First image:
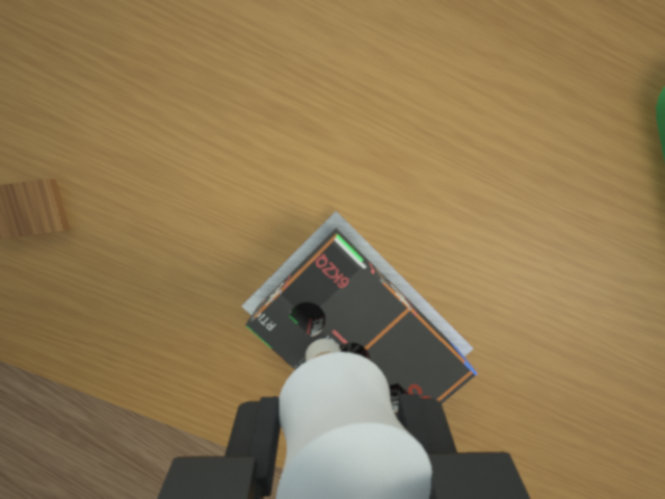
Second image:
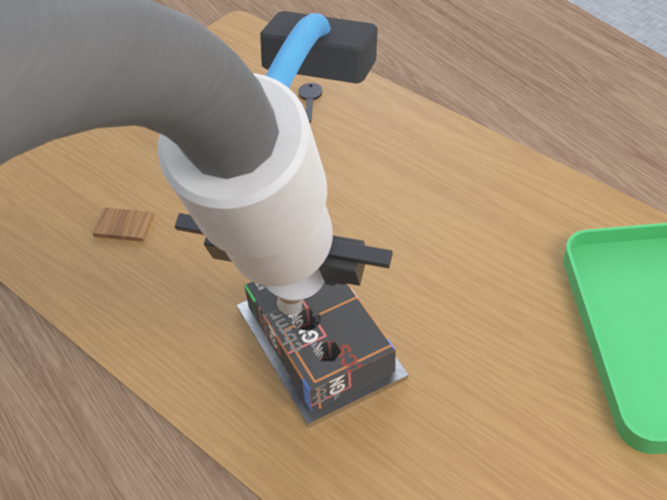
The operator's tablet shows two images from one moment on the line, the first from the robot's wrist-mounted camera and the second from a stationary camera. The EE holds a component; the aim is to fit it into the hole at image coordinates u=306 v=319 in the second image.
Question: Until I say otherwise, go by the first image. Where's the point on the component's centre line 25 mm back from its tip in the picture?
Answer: (329, 381)
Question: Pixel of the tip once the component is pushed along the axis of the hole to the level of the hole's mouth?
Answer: (322, 349)
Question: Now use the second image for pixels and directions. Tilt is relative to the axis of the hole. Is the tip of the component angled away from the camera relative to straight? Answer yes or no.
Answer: yes
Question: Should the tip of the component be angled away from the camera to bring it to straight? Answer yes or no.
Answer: no
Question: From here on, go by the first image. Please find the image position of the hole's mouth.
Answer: (351, 360)
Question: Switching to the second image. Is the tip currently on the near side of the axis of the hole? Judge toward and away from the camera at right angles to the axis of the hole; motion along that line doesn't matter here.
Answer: no
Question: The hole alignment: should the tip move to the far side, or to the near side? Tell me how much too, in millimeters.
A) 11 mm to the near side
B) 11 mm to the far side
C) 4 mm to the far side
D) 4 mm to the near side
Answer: A
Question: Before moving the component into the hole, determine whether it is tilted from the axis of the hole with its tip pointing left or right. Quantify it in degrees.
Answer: 8° left
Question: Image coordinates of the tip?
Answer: (289, 307)
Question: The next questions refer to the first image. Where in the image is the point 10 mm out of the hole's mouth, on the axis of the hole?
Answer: (352, 371)
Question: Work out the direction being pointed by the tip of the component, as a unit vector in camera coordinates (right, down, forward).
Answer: [-0.15, -0.19, 0.97]
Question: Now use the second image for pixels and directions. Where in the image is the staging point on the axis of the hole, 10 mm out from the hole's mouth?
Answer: (305, 310)
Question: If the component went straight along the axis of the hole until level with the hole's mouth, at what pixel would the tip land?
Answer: (289, 308)
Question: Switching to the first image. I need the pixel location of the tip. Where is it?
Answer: (322, 351)
